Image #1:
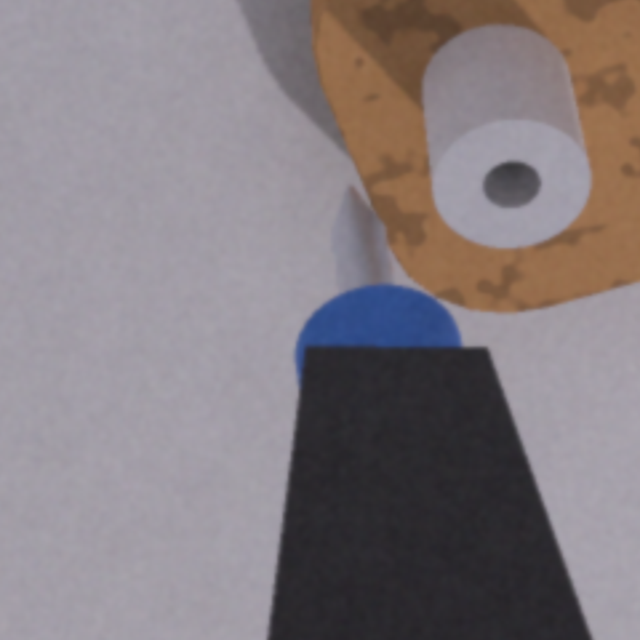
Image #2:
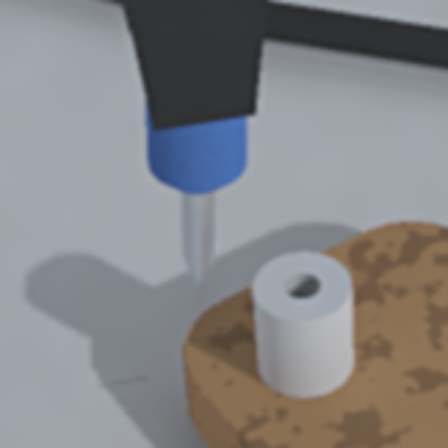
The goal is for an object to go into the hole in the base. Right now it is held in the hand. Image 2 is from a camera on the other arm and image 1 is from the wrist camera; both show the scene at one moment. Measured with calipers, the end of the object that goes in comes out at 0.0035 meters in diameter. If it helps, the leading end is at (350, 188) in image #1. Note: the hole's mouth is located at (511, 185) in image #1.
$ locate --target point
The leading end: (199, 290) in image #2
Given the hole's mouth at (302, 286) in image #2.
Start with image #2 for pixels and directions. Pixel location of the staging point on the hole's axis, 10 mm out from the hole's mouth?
(299, 216)

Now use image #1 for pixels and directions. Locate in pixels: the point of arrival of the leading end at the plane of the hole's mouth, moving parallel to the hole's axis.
(349, 175)

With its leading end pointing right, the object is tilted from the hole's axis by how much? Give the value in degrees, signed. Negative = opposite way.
-4

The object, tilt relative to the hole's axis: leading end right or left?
Left

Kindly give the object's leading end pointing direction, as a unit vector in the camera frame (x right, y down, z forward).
[-0.07, -0.52, 0.85]

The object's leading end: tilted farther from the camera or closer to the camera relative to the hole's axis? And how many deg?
Farther, 1°

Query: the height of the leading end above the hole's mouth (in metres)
0.0014 m

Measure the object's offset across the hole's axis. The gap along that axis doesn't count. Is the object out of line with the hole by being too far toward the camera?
Yes

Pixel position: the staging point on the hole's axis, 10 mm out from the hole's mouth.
(526, 278)

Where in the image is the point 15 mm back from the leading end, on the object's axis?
(374, 327)

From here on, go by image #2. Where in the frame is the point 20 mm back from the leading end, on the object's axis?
(197, 140)

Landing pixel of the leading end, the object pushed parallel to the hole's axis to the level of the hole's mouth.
(200, 300)

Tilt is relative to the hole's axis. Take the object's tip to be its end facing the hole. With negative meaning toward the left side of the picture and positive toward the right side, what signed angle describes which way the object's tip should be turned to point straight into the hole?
+3°

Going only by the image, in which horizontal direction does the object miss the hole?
Leftward
